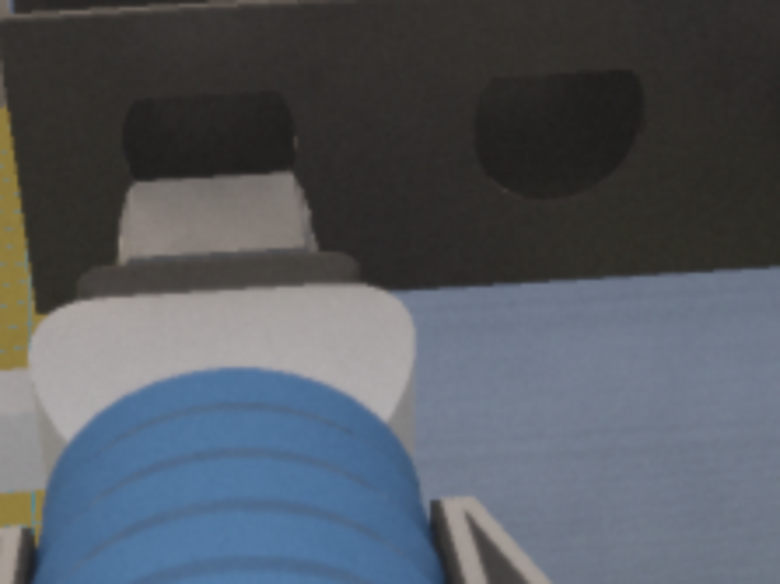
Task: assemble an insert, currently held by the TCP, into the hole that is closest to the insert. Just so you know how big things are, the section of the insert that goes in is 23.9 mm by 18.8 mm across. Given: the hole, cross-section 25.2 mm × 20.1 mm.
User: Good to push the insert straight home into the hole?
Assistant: Yes. It's lined up and straight, so slide it straight in.
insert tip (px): (215, 225)
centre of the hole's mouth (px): (209, 145)
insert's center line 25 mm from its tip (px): (220, 313)
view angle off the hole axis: 20 deg
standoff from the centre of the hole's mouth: 28.4 mm
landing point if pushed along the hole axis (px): (210, 147)
